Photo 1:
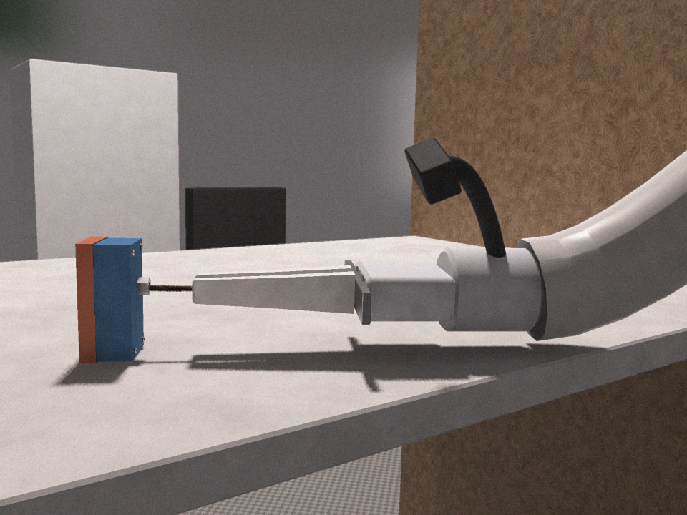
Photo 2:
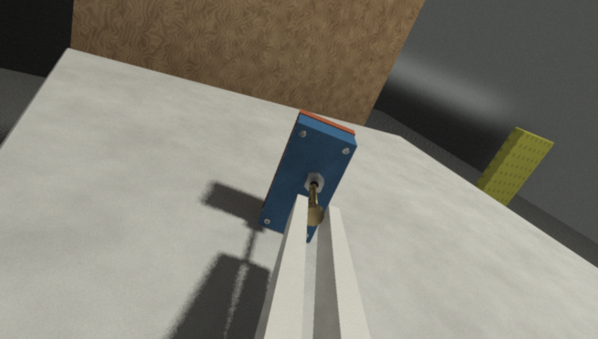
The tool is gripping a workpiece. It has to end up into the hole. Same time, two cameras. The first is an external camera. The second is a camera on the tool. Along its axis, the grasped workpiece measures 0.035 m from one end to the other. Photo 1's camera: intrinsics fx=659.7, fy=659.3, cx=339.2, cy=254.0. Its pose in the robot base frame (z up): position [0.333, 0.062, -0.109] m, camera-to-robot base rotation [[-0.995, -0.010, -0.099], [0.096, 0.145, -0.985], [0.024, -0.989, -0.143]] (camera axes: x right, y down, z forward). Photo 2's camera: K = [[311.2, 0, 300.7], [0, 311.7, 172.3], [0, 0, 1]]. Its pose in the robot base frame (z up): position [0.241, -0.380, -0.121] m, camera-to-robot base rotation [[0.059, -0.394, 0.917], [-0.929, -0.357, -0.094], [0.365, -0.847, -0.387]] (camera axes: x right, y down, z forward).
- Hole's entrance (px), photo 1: [149, 286]
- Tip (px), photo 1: [149, 288]
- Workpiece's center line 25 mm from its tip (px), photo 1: [185, 288]
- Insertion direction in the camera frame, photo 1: [-1.00, -0.01, -0.10]
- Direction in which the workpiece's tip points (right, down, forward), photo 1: [-0.99, -0.02, -0.13]
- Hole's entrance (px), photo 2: [314, 185]
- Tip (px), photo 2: [312, 187]
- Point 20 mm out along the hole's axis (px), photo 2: [313, 200]
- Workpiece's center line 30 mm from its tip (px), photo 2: [312, 212]
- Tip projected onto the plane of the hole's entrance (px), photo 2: [313, 187]
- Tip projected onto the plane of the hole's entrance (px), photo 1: [149, 288]

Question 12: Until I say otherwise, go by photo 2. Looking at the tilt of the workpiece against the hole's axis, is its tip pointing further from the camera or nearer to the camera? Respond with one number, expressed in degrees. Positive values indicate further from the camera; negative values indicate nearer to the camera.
-1

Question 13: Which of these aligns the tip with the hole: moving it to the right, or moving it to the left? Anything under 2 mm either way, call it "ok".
ok

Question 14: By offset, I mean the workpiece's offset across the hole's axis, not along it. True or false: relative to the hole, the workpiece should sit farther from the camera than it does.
False

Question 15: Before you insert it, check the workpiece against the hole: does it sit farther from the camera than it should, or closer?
Farther
